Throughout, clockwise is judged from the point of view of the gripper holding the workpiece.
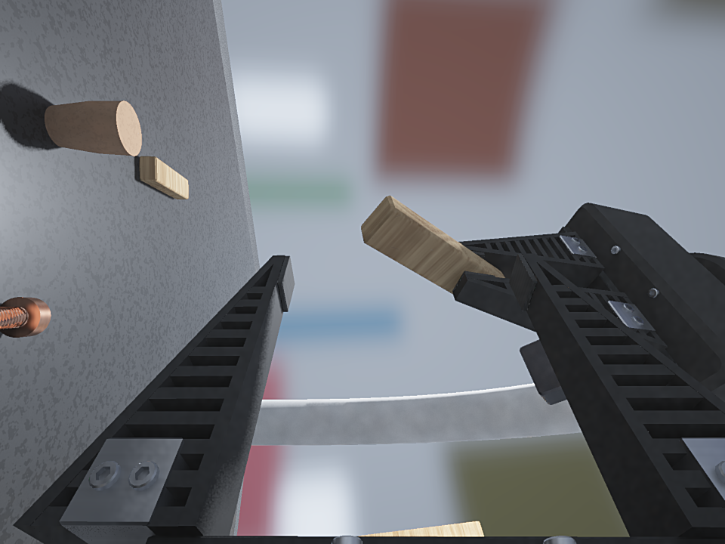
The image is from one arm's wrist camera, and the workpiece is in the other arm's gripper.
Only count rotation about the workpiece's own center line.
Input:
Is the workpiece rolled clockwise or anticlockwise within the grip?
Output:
clockwise
